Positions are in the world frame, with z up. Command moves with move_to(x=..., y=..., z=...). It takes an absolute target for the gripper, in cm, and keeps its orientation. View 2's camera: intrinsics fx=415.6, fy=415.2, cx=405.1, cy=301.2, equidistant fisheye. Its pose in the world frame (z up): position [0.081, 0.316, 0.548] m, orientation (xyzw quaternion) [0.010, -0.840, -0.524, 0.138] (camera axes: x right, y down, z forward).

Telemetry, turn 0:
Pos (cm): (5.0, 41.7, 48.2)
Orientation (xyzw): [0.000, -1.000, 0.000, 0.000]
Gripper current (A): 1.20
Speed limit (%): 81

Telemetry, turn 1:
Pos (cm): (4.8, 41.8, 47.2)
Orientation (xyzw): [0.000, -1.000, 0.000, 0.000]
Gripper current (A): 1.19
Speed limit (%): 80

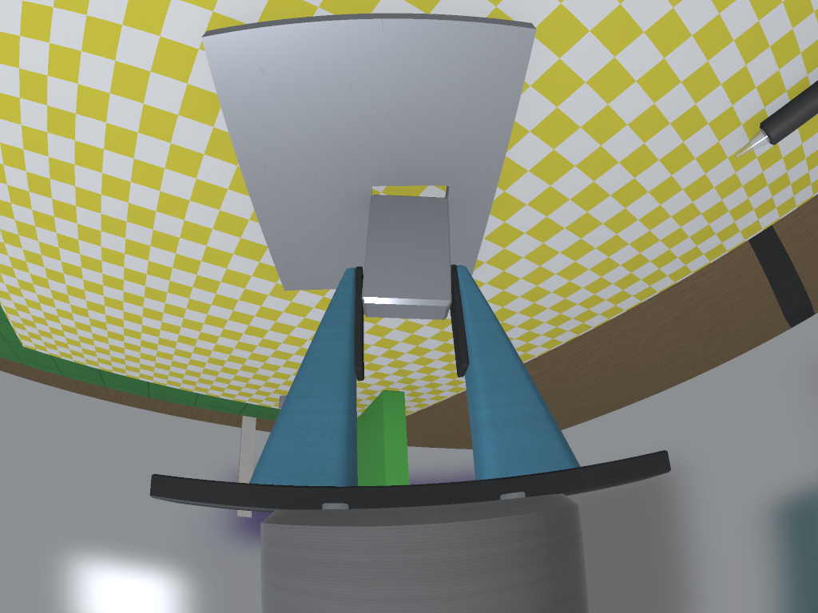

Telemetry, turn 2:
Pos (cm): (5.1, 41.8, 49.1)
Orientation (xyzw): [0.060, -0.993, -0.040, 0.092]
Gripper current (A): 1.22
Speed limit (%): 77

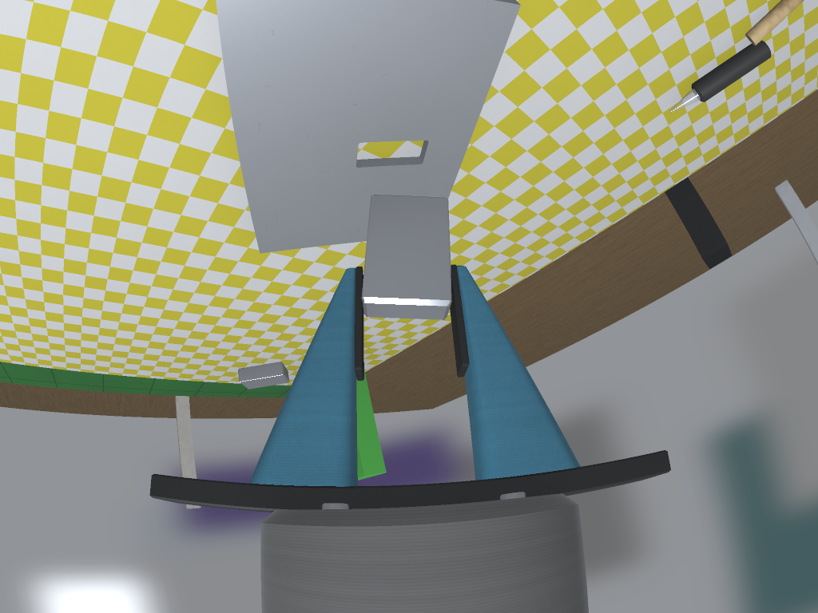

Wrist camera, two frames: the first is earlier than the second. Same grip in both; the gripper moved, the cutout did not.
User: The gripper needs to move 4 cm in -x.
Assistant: move_to(x=1.1, y=41.8, z=49.1)
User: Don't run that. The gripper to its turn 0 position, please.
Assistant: move_to(x=5.0, y=41.7, z=48.2)
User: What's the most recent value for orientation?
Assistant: [0.060, -0.993, -0.040, 0.092]
